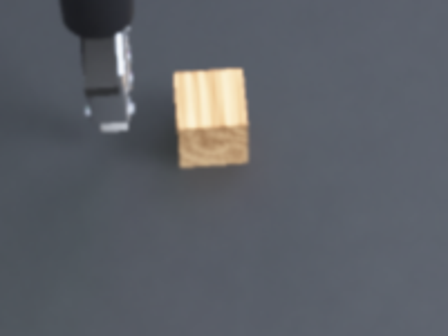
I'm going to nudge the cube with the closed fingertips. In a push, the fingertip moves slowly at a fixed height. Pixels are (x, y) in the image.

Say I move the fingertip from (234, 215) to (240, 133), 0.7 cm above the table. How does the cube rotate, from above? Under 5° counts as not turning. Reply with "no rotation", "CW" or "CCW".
CCW
